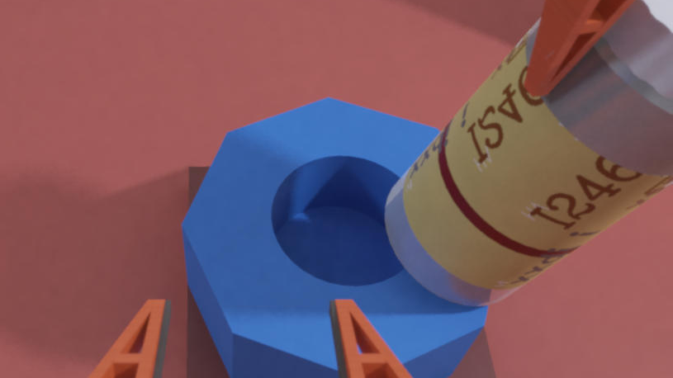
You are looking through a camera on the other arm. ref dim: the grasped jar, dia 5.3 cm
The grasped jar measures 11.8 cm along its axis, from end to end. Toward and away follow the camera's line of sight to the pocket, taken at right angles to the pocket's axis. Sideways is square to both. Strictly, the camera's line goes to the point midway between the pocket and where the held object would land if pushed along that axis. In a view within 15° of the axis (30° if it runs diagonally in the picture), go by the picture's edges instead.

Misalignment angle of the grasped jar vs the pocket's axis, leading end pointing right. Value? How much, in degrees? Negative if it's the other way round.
-15
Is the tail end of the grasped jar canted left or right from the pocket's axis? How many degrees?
15 degrees right
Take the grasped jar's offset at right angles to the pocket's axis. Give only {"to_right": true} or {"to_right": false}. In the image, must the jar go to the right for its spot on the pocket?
{"to_right": false}
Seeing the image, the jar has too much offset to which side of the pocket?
The right
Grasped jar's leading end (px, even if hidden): [452, 236]
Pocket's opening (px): [347, 217]
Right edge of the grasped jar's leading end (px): [514, 269]
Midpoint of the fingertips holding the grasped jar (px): [630, 70]
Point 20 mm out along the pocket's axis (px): [354, 186]
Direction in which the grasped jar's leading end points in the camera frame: [-0.28, 0.53, 0.80]
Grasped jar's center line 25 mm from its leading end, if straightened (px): [471, 196]
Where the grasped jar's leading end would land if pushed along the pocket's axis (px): [448, 245]
